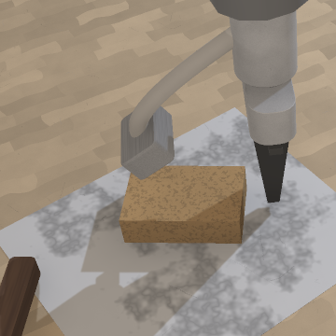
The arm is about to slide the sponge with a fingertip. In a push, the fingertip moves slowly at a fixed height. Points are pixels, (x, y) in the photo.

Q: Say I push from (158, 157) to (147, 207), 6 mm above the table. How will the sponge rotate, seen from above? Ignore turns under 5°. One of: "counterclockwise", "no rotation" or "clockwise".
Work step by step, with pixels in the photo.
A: In the photo, it goes mostly down.
The center of mass is at (185, 203). Projected to the push's height, it's at (186, 209).
The push's line passes left of the center of mass.
Pushing down, left of the center of mass, turns it counterclockwise.
Answer: counterclockwise
